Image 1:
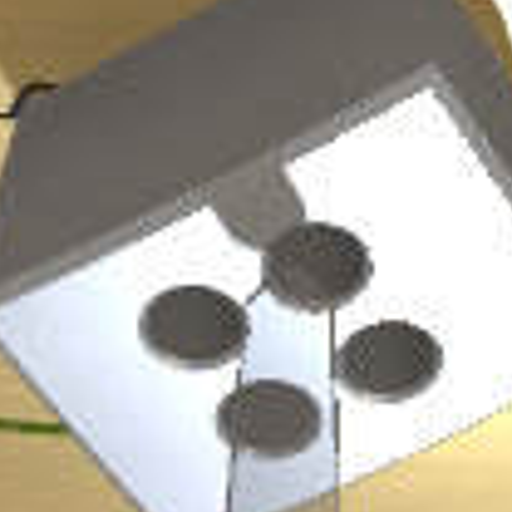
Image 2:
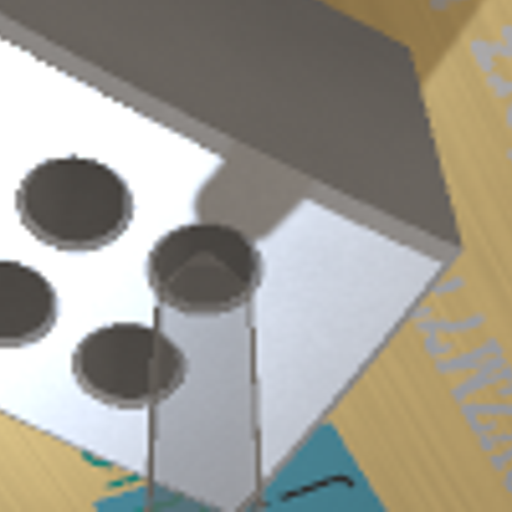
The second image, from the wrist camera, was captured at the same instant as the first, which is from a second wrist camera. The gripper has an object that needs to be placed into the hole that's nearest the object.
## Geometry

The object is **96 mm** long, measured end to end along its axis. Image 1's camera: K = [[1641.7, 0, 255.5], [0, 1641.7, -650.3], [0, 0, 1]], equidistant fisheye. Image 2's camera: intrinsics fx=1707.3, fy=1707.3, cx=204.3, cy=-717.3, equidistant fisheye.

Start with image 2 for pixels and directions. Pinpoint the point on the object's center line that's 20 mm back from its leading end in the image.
(204, 376)

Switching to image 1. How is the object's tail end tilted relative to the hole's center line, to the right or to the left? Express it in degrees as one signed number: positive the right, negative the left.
-2

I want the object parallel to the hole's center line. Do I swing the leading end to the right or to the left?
Left

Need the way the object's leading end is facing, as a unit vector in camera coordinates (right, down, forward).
[0.03, 0.02, 1.00]

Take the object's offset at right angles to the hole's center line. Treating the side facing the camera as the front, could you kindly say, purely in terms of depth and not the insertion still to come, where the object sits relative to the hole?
In front of it

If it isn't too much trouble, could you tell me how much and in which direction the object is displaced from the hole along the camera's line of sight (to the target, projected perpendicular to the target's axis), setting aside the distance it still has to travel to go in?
1 mm toward the camera

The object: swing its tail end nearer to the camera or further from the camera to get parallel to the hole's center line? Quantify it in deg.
1 degree further

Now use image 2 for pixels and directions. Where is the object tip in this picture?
(204, 262)

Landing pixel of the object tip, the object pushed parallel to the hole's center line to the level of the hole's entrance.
(204, 245)

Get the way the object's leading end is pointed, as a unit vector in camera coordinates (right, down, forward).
[0.00, 0.04, 1.00]

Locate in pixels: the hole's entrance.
(204, 269)

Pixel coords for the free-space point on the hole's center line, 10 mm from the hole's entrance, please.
(204, 326)

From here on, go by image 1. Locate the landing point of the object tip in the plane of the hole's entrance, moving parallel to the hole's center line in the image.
(290, 258)

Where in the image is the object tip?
(290, 274)

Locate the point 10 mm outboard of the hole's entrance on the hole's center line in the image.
(320, 322)

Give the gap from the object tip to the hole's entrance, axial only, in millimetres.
3

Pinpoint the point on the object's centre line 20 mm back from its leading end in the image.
(287, 387)

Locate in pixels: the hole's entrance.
(316, 268)
